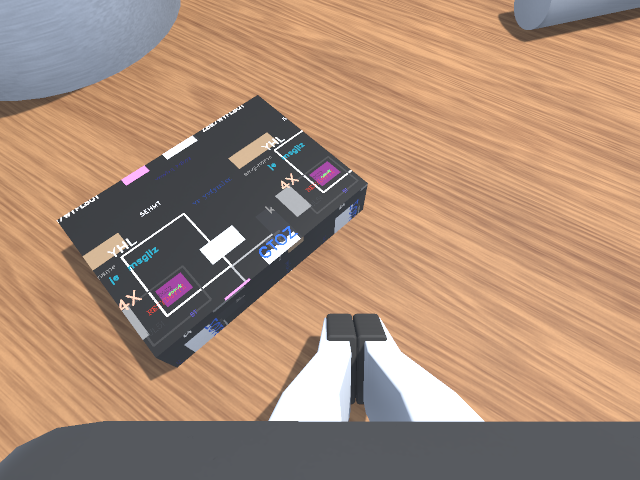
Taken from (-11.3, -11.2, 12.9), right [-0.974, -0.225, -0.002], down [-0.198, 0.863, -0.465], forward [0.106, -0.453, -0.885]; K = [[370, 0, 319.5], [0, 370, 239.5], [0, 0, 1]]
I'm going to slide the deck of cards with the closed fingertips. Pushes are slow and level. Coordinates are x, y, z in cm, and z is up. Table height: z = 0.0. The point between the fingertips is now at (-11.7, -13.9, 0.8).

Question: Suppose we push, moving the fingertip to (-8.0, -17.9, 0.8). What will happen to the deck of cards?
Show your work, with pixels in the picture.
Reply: The push goes from (351, 344) to (273, 218).
In the picture, it goes mostly up.
The center of mass is at (222, 214).
The push's line passes right of the center of mass.
Pushing up, right of the center of mass, turns it counterclockwise.
Answer: It slides, and turns counterclockwise by about 20° (seen from above).

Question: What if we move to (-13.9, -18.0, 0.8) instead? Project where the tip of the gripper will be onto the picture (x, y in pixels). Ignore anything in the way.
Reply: (431, 248)

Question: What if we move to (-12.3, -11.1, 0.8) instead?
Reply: (354, 449)

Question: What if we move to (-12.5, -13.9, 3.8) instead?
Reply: (391, 326)

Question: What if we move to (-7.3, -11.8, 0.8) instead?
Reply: (197, 382)
